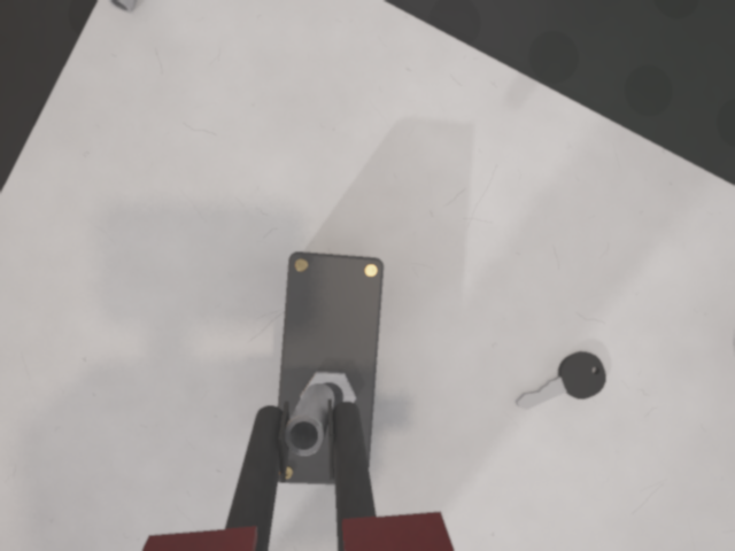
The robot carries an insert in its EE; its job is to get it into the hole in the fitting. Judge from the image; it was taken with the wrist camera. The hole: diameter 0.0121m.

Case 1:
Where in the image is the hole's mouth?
(328, 397)
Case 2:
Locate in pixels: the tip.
(318, 398)
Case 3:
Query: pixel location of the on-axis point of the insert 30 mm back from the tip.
(304, 433)
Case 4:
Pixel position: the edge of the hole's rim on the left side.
(313, 396)
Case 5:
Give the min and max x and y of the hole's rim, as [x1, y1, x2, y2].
[313, 382, 343, 412]
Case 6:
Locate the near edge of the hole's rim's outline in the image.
(329, 382)
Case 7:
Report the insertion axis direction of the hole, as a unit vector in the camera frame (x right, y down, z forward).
[-0.08, 0.00, 1.00]
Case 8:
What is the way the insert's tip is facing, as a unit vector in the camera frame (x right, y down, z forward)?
[-0.01, 0.01, 1.00]
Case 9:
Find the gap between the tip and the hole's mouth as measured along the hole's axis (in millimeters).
28.3 mm
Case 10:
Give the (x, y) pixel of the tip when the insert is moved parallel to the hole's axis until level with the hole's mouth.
(321, 377)
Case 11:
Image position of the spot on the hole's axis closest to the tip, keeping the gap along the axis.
(327, 423)
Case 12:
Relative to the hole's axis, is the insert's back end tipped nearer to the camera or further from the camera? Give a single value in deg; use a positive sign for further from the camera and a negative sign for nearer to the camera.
-0.3
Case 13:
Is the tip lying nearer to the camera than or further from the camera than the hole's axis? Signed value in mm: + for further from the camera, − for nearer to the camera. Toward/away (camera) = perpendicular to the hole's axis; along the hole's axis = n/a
-7.7
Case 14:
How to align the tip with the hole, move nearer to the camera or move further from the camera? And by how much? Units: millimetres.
Further, 7.7 mm
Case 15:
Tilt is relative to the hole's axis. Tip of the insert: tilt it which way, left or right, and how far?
4.5° to the left
